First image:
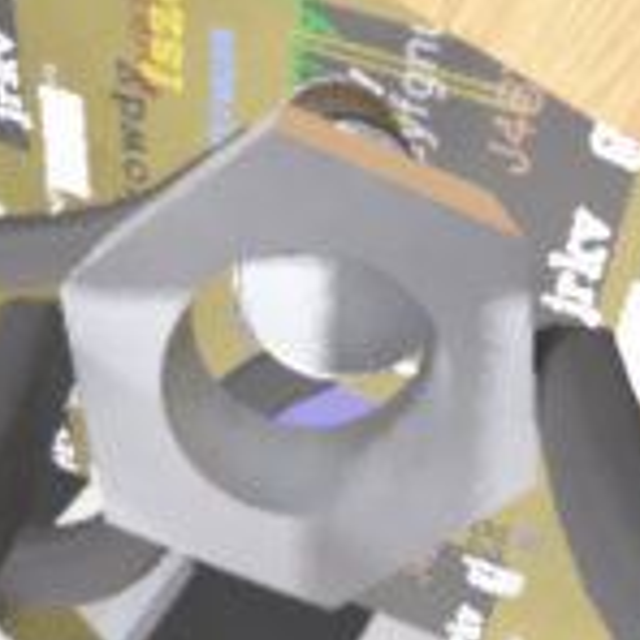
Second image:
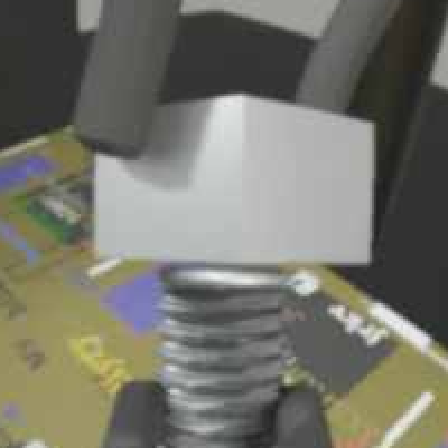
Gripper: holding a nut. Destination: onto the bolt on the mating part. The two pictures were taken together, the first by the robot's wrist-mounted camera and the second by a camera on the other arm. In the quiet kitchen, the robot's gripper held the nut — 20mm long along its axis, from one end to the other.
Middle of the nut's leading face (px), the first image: (311, 316)
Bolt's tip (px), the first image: (347, 278)
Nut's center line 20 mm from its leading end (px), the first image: (304, 388)
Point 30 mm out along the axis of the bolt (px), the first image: (355, 383)
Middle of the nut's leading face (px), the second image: (230, 254)
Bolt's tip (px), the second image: (225, 268)
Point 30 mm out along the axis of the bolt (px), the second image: (230, 94)
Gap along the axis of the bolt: 2.6 mm
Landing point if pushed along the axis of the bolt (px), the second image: (229, 271)
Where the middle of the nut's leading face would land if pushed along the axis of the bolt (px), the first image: (311, 309)
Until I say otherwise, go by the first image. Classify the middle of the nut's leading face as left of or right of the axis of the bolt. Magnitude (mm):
Left, 3.8 mm
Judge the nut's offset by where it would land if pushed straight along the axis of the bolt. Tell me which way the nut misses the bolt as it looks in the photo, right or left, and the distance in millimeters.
Left, 3.8 millimeters
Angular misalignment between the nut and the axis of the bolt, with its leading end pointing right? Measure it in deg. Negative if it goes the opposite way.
1
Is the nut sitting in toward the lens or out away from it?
out
